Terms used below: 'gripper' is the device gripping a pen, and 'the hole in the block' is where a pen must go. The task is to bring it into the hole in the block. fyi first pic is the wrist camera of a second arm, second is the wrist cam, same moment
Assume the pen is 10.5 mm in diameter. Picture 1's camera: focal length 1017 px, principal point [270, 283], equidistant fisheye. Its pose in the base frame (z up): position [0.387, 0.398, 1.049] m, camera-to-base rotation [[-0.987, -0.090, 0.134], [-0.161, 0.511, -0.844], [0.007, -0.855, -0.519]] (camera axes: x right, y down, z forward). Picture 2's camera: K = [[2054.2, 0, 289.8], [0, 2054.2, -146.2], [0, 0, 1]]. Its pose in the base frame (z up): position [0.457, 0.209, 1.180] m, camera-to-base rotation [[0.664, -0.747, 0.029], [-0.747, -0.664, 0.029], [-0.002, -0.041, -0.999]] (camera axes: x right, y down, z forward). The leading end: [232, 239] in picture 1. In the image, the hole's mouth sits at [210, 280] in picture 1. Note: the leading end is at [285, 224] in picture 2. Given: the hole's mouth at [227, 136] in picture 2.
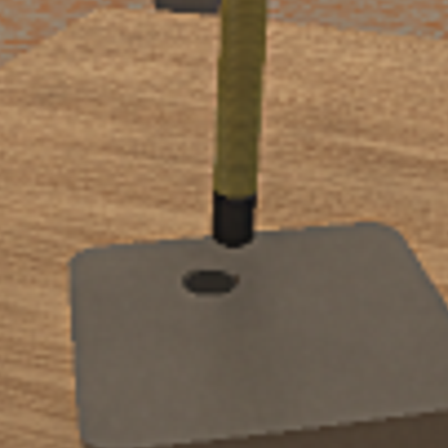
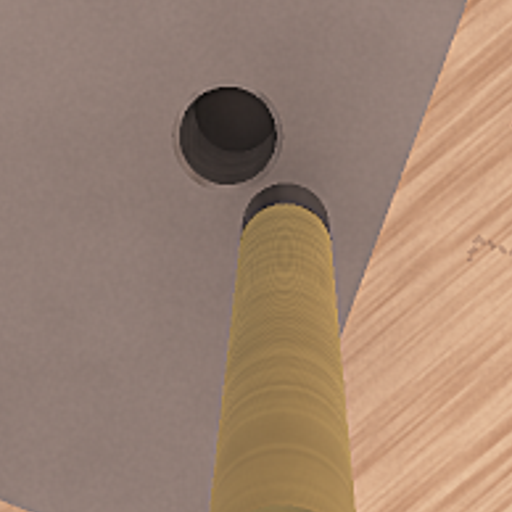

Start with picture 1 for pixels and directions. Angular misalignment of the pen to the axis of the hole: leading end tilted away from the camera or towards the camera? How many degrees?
Towards, 2 degrees
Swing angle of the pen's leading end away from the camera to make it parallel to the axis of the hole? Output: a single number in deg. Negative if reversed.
2
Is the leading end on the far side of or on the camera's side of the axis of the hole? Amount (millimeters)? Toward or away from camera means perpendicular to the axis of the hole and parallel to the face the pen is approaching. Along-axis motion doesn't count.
Far side, 11 mm
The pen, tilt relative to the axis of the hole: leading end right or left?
Left
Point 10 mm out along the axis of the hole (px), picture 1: [209, 242]
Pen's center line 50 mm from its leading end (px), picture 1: [242, 39]
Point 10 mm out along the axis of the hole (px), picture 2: [224, 144]
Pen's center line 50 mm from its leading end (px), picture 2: [284, 331]
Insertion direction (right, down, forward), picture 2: [0.00, 0.04, 1.00]
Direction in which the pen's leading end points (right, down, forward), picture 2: [0.00, -0.03, 1.00]
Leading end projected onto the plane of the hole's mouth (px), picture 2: [285, 219]
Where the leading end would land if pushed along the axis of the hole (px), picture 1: [232, 256]
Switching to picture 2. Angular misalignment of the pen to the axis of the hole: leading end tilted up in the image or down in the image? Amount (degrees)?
Up, 4 degrees
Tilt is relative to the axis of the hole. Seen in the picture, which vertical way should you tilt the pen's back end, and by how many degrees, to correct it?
Up, 4°
